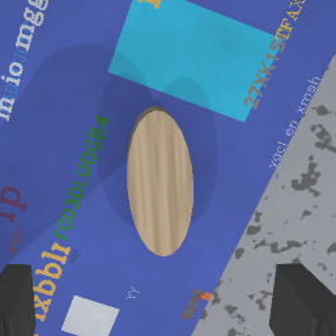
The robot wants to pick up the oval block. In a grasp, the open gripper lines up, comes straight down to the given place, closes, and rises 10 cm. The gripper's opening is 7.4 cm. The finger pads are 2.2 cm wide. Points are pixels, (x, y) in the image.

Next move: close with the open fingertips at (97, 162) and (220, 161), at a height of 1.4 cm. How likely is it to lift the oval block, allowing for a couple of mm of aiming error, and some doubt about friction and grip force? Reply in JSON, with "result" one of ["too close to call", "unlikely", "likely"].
{"result": "too close to call"}
